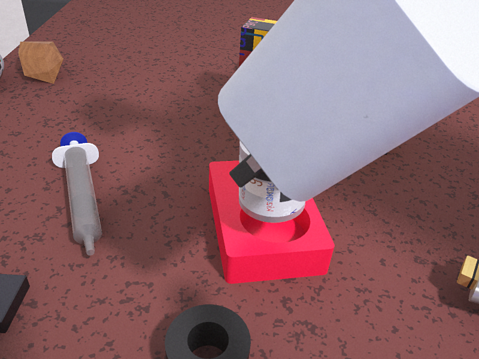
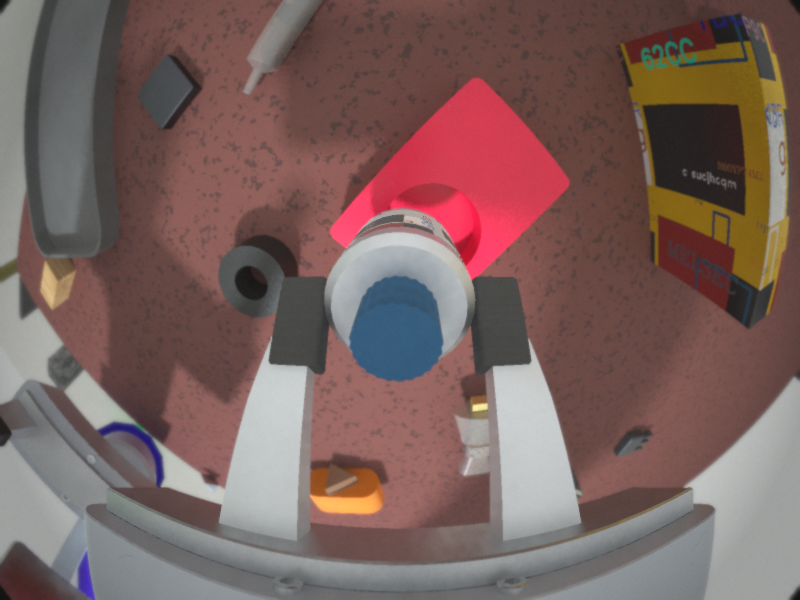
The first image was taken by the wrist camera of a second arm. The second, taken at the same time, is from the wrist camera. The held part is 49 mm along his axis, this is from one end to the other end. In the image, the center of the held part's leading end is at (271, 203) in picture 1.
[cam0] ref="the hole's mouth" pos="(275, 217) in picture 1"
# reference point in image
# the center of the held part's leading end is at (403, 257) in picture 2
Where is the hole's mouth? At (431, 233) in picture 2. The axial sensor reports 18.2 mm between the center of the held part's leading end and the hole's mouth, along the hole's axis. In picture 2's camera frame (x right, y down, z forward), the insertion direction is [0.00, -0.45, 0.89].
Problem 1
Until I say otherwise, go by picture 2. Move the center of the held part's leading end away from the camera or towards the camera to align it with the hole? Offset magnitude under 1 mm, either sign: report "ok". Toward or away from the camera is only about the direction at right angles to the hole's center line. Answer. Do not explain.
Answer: ok
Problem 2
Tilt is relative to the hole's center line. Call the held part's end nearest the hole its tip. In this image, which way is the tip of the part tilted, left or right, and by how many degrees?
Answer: Right, 2 degrees
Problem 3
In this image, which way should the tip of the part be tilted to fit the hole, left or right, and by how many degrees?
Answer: Left, 2 degrees
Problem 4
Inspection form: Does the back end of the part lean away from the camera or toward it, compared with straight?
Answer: The back end leans 2° toward the camera.
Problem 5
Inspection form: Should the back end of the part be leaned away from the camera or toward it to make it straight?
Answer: The back end should be leaned 2° away from the camera.
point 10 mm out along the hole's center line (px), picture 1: (277, 202)
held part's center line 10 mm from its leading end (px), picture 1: (272, 186)
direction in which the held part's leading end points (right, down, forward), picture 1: [-0.02, 0.79, 0.61]
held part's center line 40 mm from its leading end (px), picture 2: (398, 319)
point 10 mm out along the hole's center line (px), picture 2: (434, 241)
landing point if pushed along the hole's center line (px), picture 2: (402, 241)
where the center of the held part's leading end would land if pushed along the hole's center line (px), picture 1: (268, 230)
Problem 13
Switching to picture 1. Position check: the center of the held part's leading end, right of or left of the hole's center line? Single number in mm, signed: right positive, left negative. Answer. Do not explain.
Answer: -2.6
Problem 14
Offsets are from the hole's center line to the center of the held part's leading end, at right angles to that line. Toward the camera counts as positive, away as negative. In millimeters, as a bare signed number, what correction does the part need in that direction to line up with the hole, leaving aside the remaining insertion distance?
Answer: -10.8
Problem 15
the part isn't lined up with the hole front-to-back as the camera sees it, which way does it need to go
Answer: back, away from the camera
